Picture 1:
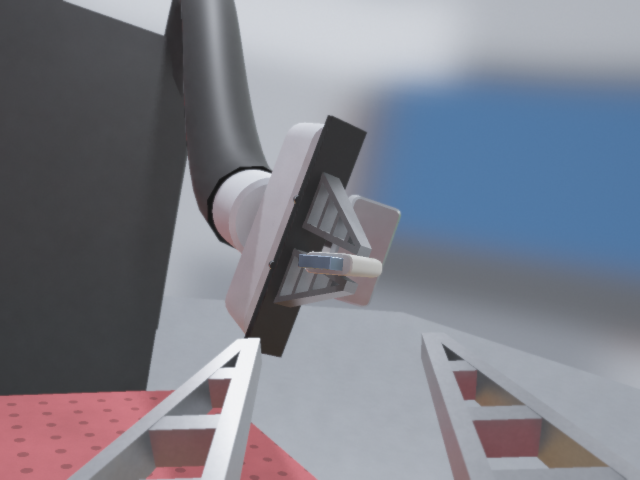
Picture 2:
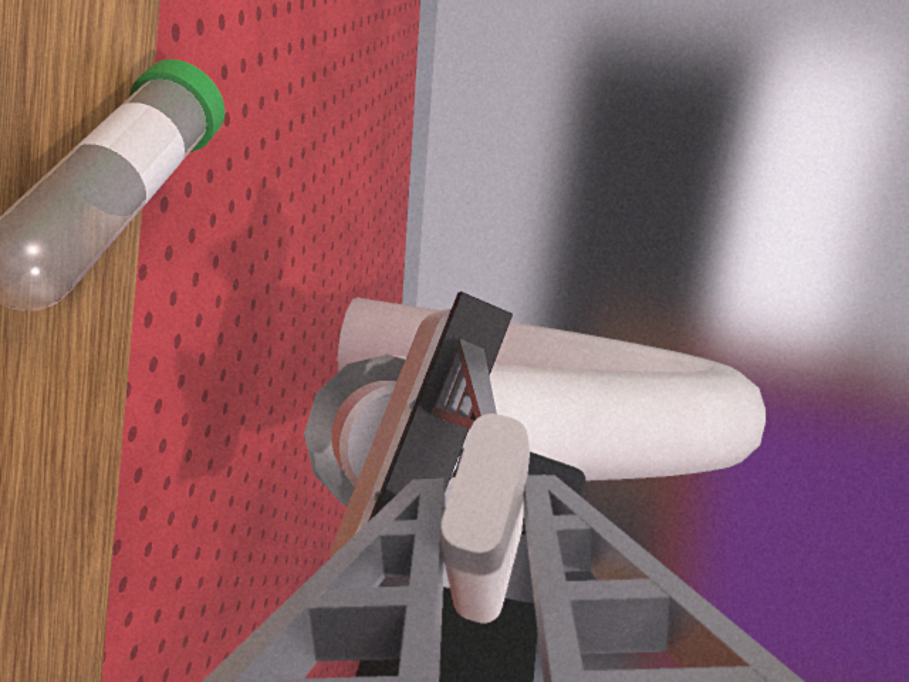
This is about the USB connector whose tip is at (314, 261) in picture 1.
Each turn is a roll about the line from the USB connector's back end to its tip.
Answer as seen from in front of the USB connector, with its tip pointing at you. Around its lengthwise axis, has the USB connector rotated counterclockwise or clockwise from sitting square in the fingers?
counterclockwise
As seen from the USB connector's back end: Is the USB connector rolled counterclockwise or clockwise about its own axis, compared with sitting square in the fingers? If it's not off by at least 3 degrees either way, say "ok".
clockwise
